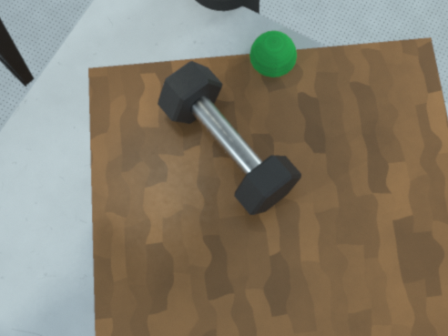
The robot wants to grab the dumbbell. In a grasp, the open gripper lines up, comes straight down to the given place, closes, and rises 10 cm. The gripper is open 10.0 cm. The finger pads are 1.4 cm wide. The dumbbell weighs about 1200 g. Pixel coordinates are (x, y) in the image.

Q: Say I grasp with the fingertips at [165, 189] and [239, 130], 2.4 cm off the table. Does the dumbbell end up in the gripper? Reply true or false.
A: true
